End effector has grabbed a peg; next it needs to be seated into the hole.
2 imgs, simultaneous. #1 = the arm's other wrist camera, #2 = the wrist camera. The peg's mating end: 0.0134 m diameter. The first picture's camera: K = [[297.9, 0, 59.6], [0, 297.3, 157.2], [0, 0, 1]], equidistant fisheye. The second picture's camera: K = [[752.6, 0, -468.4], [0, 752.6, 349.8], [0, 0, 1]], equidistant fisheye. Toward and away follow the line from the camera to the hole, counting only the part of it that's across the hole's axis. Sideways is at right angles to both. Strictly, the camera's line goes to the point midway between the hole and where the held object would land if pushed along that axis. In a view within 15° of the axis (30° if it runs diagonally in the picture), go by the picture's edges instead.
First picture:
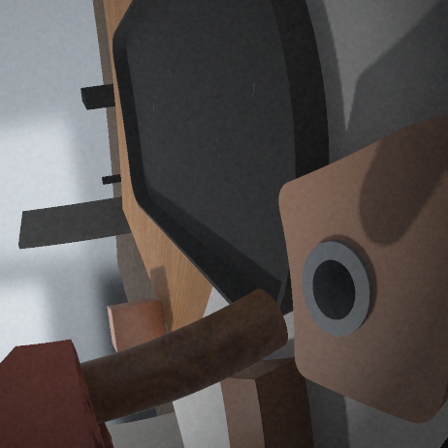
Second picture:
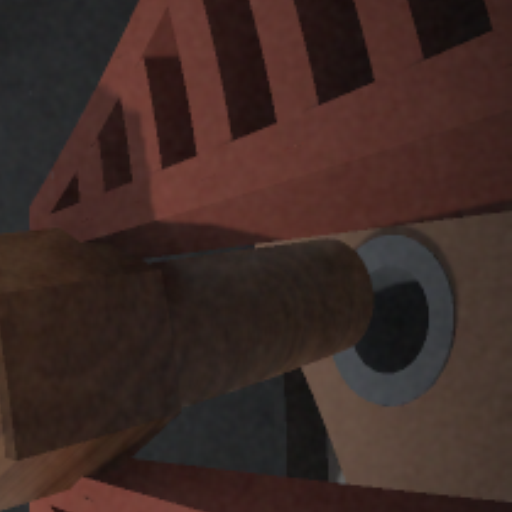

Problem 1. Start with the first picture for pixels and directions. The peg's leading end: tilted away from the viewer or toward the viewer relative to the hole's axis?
toward
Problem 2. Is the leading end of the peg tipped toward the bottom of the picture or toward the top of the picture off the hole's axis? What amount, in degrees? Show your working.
Leading end at [270, 317]
30 mm back along its center line: [126, 382]
If it were straight, that would be at [120, 362]
The difference has a component of 21.6 px toward the bottom of the picture
At about 5.09 px/mm, that's 21.6 / 5.09 = 4.2 mm
Its back end leans asin(4.2 / 30) = 8° that way, so its leading end points toward the top of the picture
Answer: up, 8°
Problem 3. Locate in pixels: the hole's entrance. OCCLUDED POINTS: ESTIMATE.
[332, 290]
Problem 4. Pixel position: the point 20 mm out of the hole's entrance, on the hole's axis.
[264, 324]
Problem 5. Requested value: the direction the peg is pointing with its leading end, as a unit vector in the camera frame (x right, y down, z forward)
[0.92, -0.38, -0.08]
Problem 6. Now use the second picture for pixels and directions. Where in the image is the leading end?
[330, 295]
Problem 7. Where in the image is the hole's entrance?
[388, 319]
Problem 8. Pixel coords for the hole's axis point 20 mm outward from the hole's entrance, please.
[329, 296]
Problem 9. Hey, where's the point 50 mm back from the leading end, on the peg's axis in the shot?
[68, 357]
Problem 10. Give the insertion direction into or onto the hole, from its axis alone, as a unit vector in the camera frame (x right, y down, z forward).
[0.99, 0.11, 0.01]
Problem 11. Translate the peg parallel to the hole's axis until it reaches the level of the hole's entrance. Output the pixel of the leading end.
[384, 316]
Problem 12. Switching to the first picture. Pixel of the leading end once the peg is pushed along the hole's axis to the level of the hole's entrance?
[331, 287]
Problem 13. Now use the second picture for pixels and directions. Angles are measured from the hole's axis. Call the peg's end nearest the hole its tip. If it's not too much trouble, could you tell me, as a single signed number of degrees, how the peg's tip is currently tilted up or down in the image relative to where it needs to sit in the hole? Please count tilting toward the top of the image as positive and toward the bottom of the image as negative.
+13°
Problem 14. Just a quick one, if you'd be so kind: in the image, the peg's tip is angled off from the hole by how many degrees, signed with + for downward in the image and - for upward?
-13°
